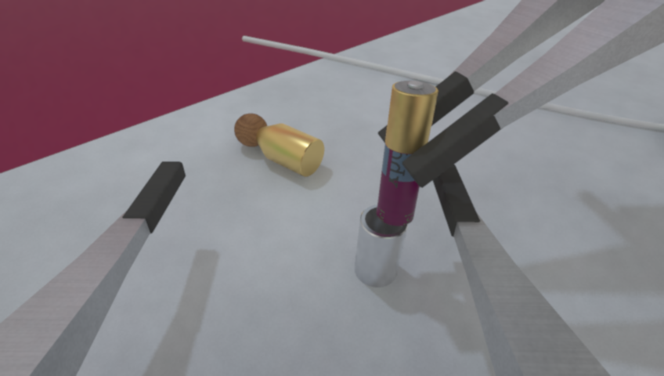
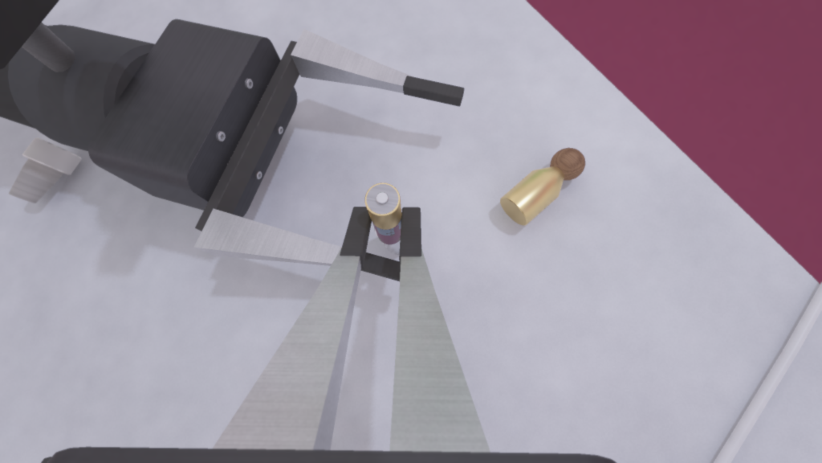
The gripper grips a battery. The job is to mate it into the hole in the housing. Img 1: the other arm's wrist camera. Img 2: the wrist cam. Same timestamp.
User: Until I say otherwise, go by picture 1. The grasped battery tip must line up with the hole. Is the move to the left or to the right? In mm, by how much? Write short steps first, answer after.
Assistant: Tip at [394, 215], hole at [384, 220]
Gap along the axis ≈ 1.3 mm
Pushed straight in, it lands at [394, 217]
Its miss has a component of 9.4 px to the right
Scale that way ≈ 2.63 px/mm
Offset = 9.4 / 2.63 = 3.6 mm
=> left, 3.6 mm
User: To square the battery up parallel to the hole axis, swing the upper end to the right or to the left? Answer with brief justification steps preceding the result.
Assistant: Tip at [394, 215]
50 mm back along its center line: [415, 87]
If it were straight, that would be at [418, 96]
The difference has a component of 5.0 px to the left
At about 3.31 px/mm, that's 5.0 / 3.31 = 1.5 mm
Its upper end leans asin(1.5 / 50) = 2° that way, so its tip points to the right
=> right
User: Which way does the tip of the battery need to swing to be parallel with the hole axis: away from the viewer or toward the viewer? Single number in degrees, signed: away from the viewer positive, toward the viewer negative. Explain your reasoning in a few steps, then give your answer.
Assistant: Tip at [394, 215]
50 mm back along its center line: [415, 87]
If it were straight, that would be at [418, 96]
The difference has a component of 9.7 px away from the viewer
At about 1.48 px/mm, that's 9.7 / 1.48 = 6.6 mm
Its upper end leans asin(6.6 / 50) = 8° that way, so its tip points toward the viewer
=> +8
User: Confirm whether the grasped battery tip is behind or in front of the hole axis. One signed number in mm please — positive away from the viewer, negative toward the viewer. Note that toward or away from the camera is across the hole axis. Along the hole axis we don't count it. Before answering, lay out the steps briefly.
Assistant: Picture 1: tip at [394, 215], hole at [384, 220]
Picture 2: tip at [390, 232], hole at [390, 225]
Let g be the gap along the axis, d the offset away from picture 1's camera, and s the offset to the right in picture 1
s ≈ 3.6 mm
In picture 1 it looks 2.6 mm out along the axis: 0.71 g + 0.7 d - 0.01 s = 2.6
In picture 2 it looks -3.2 mm out along the axis: 0.37 g - 0.8 d - 0.48 s = -3.2
Solving: g = 1.3 mm, d = 2.4 mm
=> +2.4
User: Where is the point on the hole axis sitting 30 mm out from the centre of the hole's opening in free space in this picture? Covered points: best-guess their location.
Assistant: [395, 156]
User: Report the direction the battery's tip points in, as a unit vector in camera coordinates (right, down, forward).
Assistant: [-0.04, 0.83, 0.55]
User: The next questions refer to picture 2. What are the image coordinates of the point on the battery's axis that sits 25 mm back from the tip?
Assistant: [386, 218]
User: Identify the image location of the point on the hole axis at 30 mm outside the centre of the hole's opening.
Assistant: [377, 205]
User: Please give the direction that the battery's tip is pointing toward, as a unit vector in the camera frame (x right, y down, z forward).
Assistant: [0.00, 0.27, 0.96]
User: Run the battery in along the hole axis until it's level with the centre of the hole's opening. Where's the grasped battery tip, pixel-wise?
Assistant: [390, 232]
